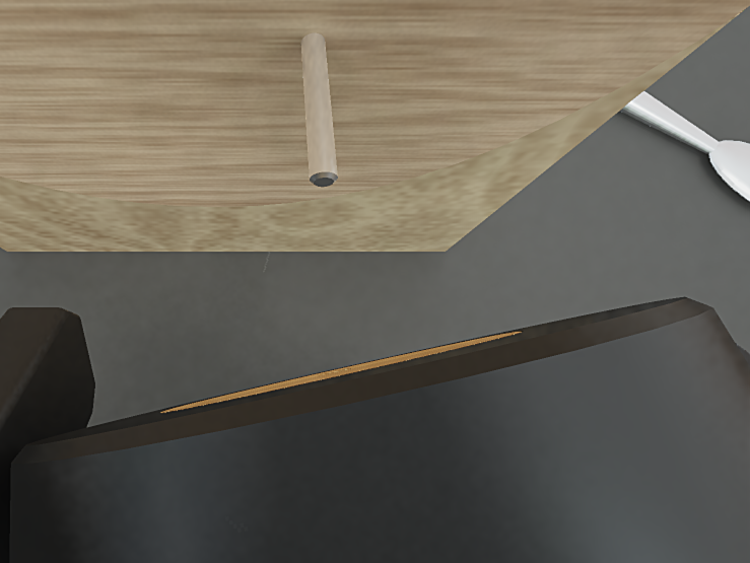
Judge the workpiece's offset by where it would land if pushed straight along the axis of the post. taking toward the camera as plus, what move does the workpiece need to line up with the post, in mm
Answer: +2.6 mm
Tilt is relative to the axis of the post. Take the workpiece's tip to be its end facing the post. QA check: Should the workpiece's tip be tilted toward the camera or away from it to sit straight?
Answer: The tip should be tilted 5° away from the camera.
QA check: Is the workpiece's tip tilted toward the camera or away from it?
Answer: The tip is tilted 5° toward the camera.
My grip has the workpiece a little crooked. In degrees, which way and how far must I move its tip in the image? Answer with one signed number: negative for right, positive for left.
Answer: -11°
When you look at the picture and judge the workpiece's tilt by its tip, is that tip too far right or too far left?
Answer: The tip is too far left.
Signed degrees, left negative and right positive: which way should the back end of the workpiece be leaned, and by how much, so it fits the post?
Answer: -11°
